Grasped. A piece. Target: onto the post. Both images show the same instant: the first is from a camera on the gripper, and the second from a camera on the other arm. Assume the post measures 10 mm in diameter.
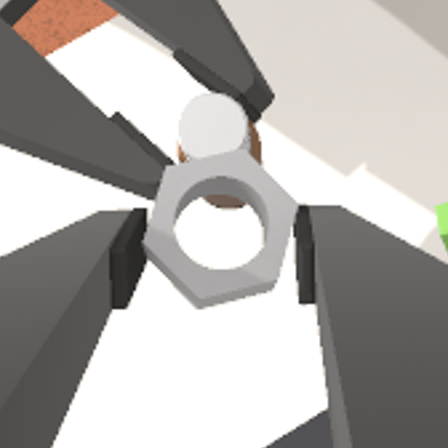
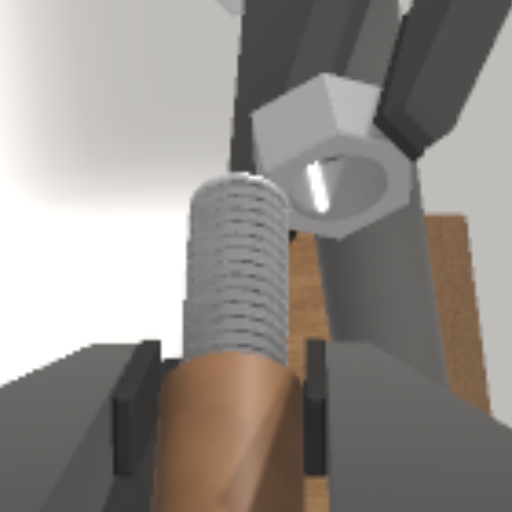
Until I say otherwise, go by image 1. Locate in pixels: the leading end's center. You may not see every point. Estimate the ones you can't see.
[218, 237]

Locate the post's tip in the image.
[211, 127]

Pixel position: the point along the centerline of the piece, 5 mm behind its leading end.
[220, 228]

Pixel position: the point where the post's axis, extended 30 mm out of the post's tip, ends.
[198, 90]

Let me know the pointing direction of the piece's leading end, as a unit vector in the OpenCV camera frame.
[-0.11, 0.27, 0.96]

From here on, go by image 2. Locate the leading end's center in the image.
[339, 188]

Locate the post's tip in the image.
[239, 205]

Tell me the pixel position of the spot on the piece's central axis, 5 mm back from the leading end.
[330, 154]

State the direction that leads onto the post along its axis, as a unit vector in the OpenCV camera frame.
[0.00, 0.77, -0.63]

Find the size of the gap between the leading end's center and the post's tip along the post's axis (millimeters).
13

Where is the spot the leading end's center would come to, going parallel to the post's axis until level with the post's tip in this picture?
[340, 282]

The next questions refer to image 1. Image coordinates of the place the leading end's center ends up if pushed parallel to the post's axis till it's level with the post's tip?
[222, 241]

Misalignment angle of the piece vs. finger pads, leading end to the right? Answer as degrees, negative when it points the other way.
-5

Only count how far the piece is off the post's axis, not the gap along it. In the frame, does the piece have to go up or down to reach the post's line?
It has to go up in the frame.

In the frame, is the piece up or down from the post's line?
It's down from the line in the frame.

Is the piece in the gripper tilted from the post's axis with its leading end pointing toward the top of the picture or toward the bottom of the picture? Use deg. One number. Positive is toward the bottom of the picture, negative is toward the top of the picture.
9

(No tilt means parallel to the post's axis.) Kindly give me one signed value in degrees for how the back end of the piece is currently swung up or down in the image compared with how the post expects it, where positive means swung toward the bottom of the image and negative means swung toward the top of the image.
-9°
